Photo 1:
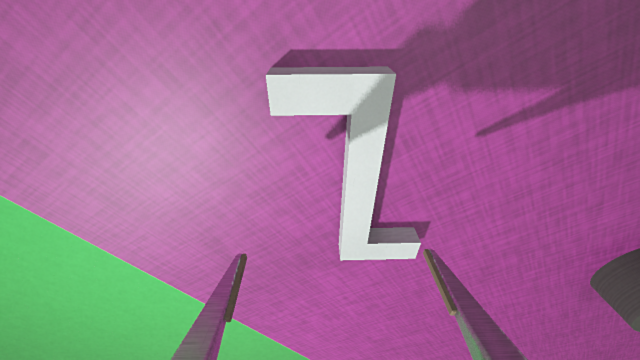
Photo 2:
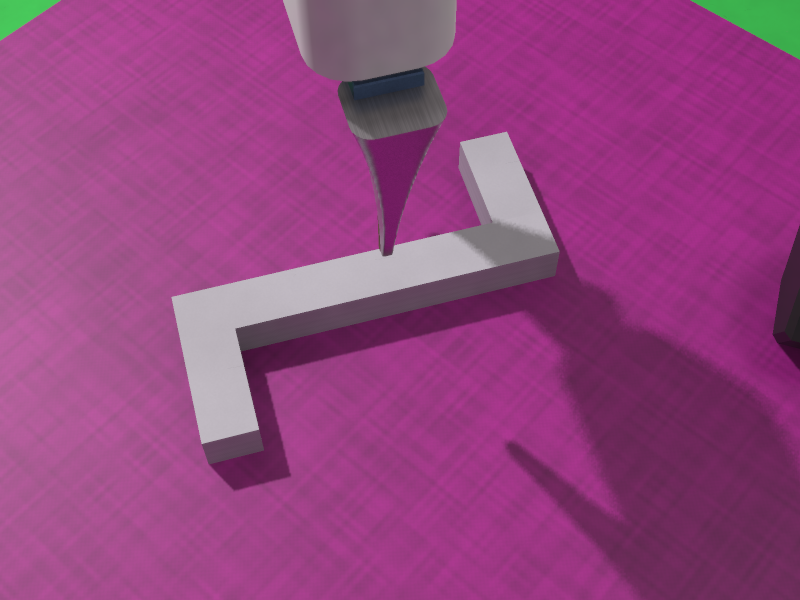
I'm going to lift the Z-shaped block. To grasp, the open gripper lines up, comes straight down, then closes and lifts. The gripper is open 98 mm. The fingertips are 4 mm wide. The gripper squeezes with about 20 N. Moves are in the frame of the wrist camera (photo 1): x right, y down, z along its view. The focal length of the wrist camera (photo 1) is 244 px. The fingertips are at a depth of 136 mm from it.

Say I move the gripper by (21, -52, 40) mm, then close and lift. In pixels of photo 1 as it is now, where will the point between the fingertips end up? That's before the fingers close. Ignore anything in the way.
(361, 163)

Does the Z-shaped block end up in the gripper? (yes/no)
yes

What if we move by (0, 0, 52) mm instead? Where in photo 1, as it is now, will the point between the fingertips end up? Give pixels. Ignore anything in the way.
(331, 232)

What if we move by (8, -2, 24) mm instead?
(344, 238)

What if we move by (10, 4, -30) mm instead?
(362, 282)

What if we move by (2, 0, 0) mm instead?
(339, 252)

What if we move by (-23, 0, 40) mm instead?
(300, 236)

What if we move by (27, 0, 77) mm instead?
(361, 226)

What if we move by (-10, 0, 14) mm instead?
(317, 246)
